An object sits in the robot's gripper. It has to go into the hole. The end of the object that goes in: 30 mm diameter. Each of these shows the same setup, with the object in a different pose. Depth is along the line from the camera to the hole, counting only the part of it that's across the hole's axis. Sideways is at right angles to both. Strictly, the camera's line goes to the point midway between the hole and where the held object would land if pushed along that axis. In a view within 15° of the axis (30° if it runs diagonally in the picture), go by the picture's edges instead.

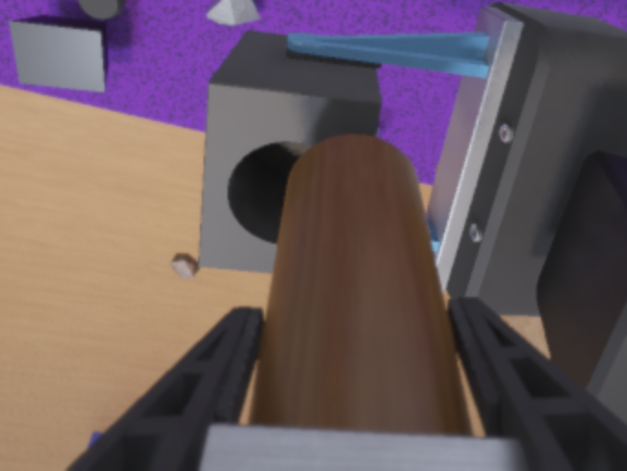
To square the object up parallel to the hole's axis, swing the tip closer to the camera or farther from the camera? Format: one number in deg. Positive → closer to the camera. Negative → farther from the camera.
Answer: -6

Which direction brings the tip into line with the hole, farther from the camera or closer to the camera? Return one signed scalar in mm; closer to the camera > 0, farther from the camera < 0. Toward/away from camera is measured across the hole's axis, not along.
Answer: -9.3

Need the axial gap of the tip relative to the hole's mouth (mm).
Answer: 7.1 mm

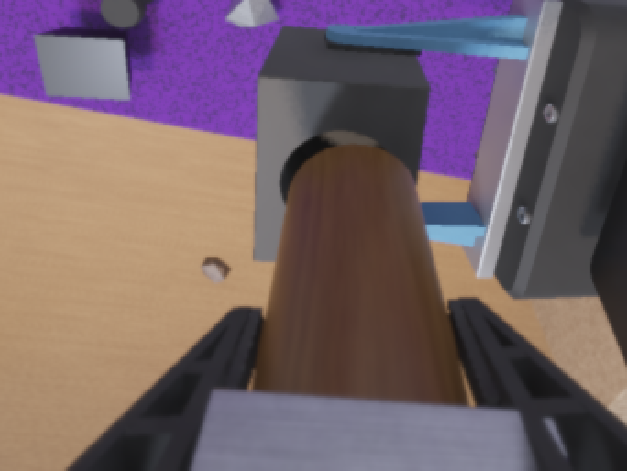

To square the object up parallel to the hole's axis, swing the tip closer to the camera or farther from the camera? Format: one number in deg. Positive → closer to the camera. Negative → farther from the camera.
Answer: 0

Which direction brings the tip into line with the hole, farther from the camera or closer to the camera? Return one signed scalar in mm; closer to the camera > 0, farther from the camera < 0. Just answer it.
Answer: -2.1

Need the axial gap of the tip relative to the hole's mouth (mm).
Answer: 7.9 mm

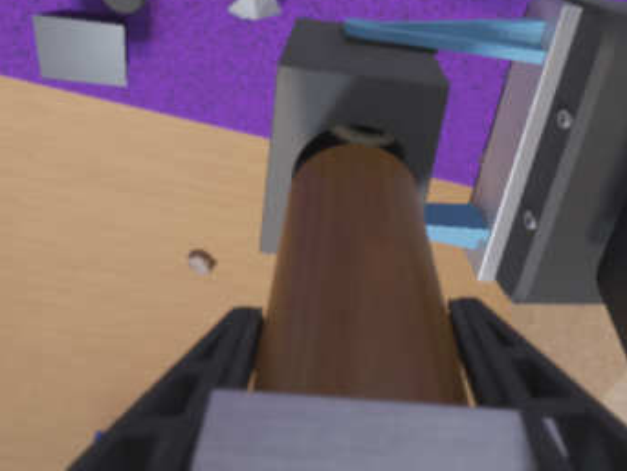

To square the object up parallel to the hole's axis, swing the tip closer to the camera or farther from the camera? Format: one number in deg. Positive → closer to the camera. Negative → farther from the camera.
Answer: 0

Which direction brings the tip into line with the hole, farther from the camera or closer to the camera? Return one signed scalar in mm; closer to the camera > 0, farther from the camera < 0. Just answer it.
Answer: 0.0

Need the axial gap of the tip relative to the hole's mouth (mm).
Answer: 7.0 mm

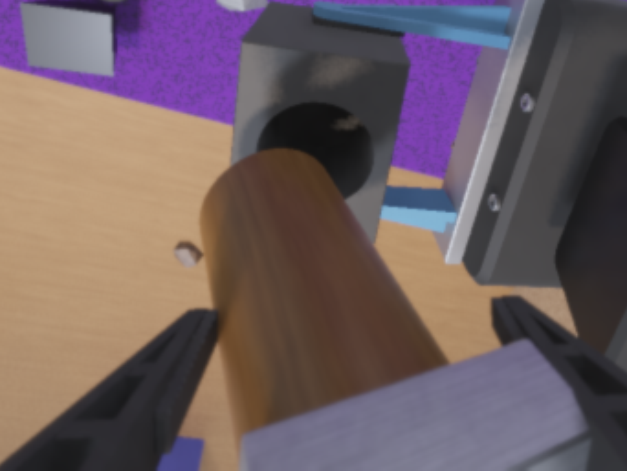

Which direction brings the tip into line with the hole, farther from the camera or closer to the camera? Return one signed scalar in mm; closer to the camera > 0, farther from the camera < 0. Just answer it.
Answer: 5.8

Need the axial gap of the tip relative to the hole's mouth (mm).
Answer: 14.0 mm

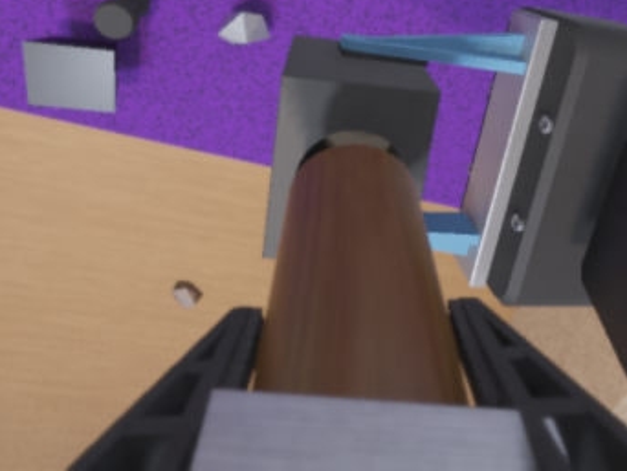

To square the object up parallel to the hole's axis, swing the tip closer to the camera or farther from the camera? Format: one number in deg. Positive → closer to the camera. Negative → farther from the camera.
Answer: -3

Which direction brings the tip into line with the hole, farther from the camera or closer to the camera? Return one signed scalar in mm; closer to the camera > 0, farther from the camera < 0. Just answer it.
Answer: -4.4

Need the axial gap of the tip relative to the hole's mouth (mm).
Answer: 13.5 mm

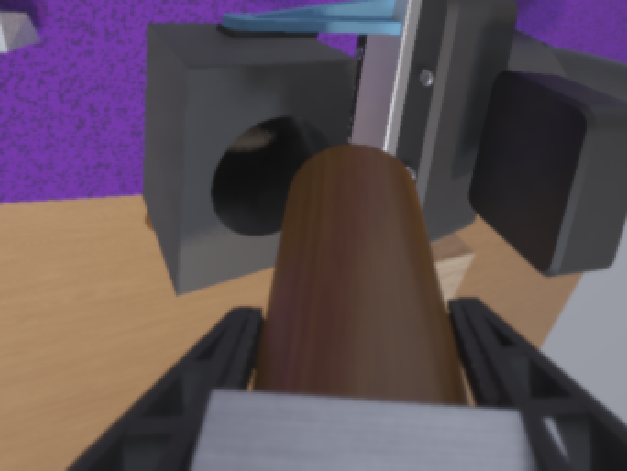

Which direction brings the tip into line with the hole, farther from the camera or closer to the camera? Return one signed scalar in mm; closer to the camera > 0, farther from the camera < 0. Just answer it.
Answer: 11.7

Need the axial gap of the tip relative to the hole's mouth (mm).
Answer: 11.3 mm
